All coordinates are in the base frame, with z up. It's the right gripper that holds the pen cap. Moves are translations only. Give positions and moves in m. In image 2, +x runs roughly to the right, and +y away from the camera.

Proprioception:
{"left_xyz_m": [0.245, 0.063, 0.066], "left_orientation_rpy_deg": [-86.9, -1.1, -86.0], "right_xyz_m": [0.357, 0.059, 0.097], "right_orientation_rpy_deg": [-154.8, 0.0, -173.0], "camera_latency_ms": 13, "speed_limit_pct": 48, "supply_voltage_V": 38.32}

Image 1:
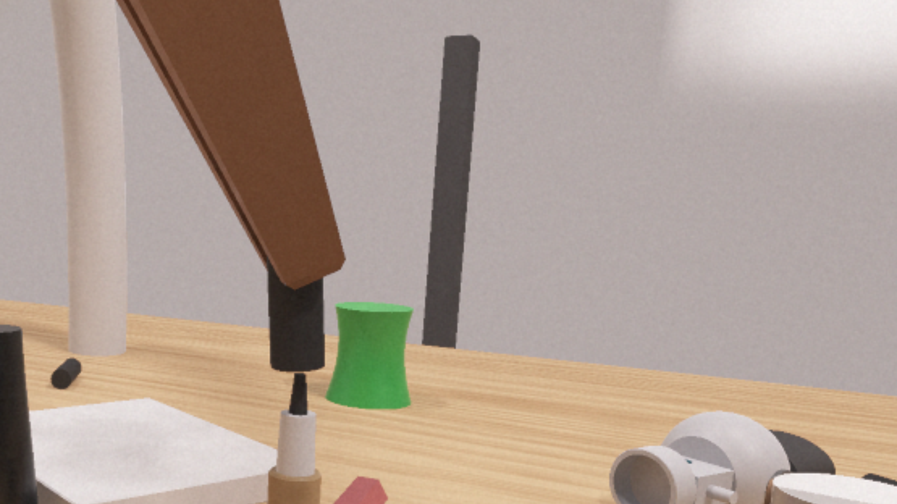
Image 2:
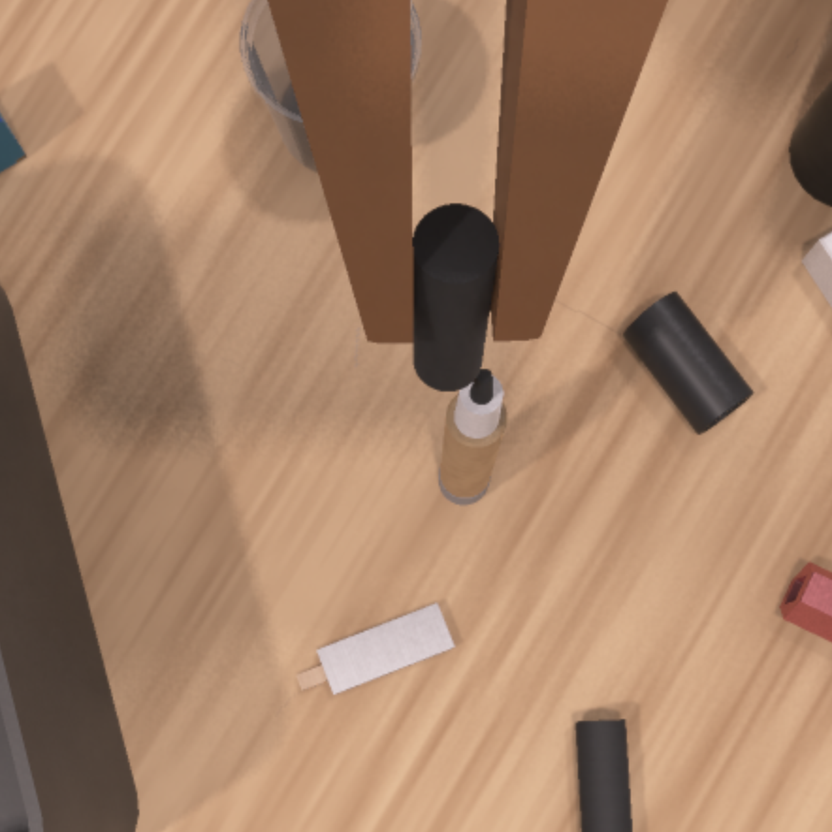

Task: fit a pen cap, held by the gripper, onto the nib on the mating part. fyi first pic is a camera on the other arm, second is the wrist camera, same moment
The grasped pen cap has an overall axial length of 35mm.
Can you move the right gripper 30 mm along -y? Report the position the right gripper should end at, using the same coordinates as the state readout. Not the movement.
[0.357, 0.029, 0.097]
